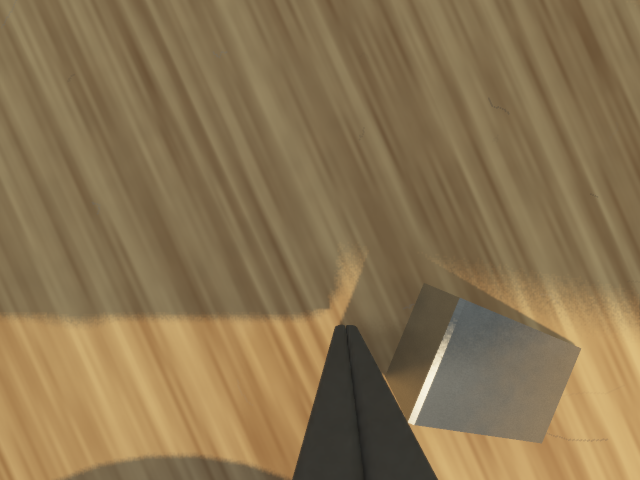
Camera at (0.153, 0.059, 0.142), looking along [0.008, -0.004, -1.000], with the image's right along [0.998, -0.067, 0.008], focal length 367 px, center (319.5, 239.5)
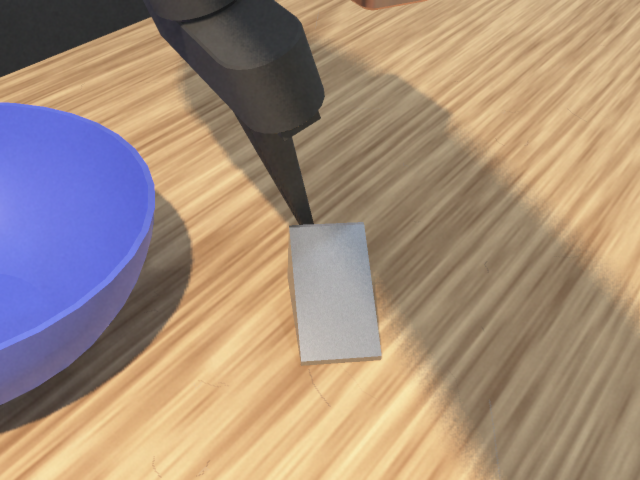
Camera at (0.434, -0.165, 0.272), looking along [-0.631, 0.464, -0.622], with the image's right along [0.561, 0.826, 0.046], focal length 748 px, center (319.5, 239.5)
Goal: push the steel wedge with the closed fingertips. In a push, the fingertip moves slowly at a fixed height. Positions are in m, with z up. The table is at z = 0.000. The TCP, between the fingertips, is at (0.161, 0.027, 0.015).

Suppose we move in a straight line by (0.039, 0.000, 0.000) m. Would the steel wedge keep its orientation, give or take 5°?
No.
